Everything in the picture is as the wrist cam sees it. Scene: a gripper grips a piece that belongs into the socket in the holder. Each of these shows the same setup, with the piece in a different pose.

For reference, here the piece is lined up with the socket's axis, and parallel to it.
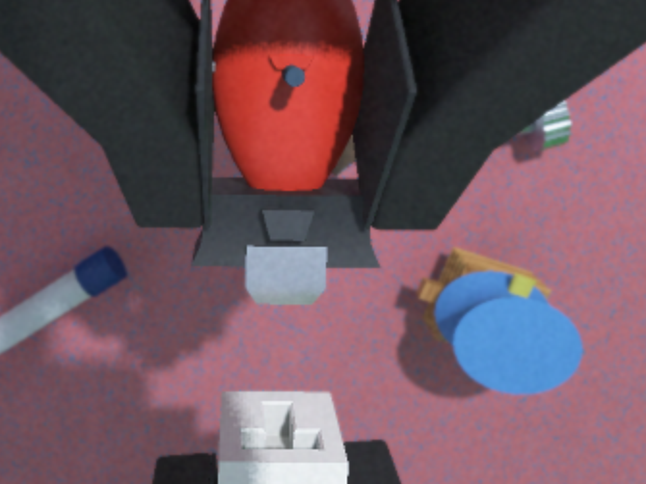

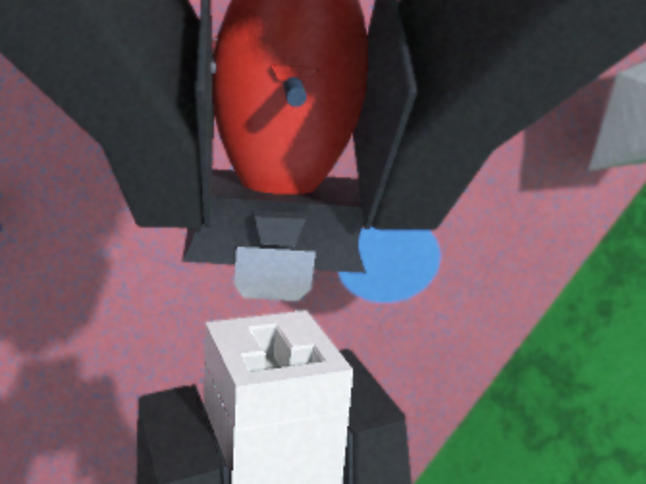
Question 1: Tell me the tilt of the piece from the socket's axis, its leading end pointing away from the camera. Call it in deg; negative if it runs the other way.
4
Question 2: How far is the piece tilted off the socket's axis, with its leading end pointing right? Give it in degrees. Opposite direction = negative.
-2
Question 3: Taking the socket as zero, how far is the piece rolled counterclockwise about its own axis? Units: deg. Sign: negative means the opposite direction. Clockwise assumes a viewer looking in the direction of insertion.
-17
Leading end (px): x=269, y=285

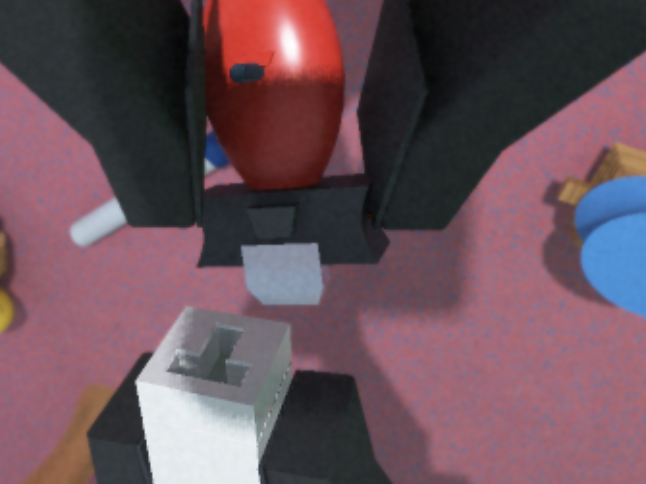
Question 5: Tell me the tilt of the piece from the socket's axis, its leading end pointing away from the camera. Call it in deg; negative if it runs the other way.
-18
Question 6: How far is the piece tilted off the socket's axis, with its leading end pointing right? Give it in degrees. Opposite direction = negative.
3
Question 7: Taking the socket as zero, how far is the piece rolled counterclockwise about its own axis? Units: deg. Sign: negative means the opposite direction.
0
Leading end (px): x=298, y=295

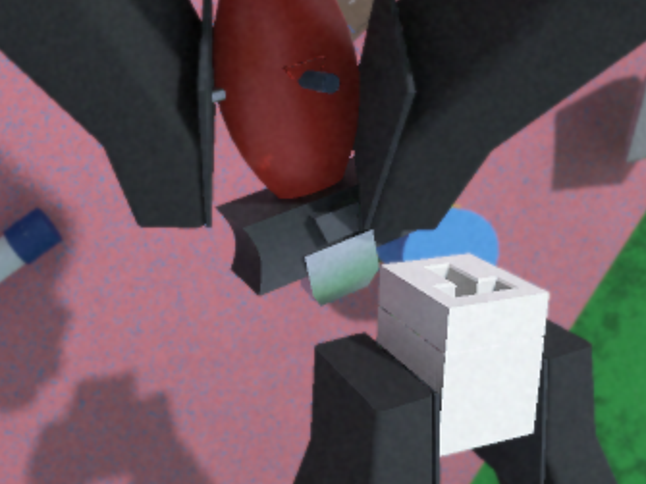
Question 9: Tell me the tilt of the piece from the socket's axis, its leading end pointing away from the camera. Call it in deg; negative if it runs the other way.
9
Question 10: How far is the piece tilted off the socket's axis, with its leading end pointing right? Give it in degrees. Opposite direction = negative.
11
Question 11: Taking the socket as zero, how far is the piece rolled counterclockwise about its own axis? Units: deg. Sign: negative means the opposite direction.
2
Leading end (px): x=331, y=285

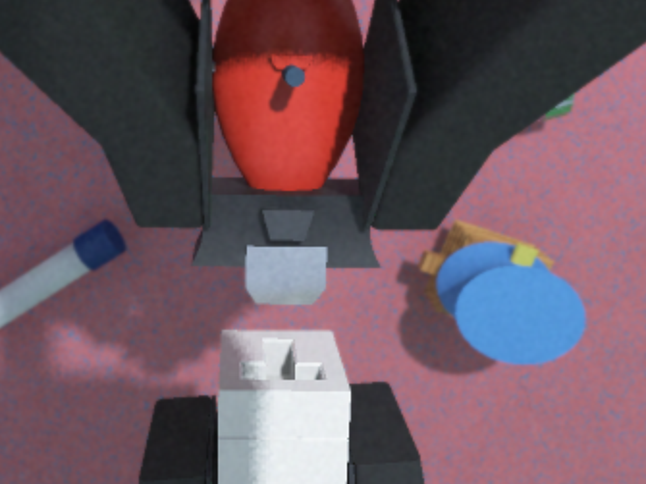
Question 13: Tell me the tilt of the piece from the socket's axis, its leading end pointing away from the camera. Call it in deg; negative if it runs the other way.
0
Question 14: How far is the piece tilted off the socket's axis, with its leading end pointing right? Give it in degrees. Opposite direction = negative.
0
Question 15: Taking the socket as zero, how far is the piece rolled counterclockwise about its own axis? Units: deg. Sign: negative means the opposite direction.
0
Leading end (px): x=282, y=293

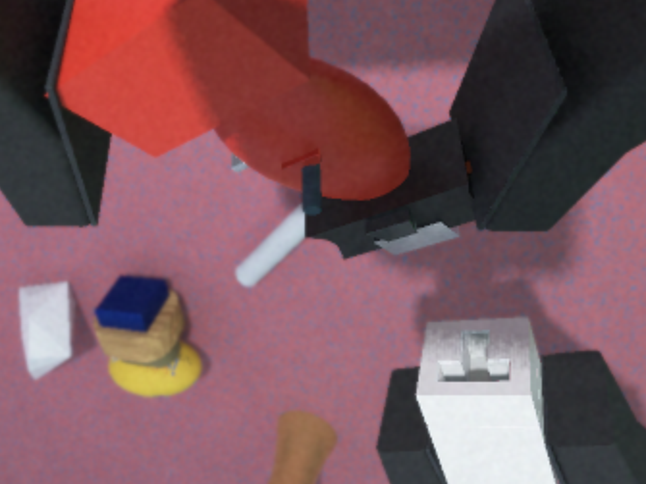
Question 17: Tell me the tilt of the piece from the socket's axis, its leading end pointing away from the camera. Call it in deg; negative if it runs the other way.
29
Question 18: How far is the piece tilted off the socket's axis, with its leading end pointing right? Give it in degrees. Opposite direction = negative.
20
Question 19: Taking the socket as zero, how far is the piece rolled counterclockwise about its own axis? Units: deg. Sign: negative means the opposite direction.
1
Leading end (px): x=431, y=221

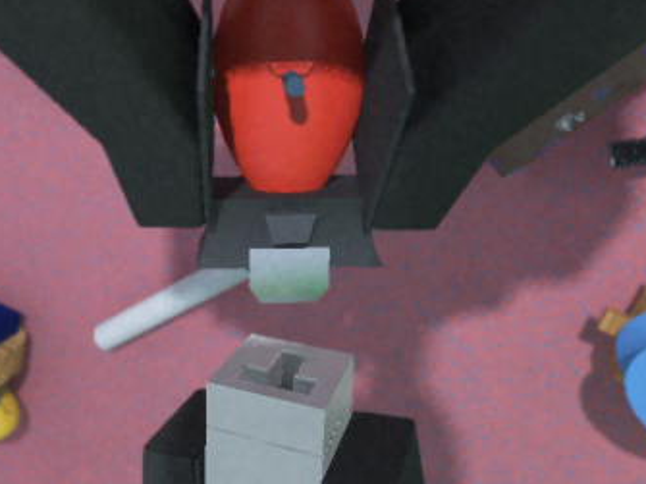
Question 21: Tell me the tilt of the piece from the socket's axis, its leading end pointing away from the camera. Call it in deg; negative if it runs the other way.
6
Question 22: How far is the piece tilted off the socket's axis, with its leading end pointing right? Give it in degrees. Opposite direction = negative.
1
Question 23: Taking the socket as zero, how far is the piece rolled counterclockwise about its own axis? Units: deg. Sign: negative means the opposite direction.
23
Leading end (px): x=286, y=289

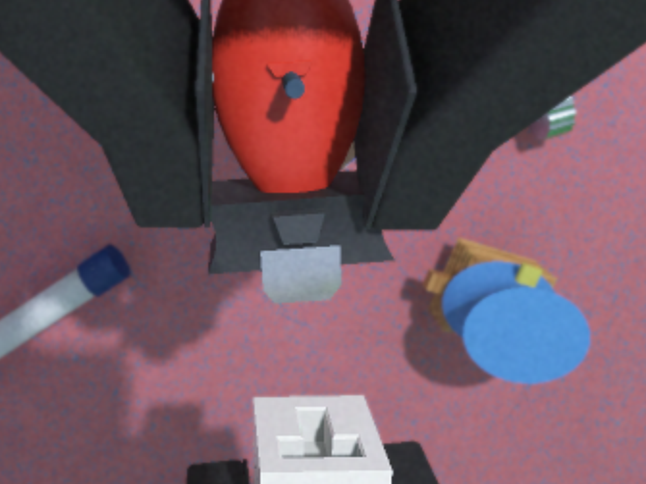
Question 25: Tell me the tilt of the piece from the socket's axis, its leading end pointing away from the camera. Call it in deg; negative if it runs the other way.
5
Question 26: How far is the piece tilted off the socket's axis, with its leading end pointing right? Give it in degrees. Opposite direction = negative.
4
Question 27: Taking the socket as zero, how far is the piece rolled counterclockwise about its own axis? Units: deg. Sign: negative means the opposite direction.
-2
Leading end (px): x=299, y=288
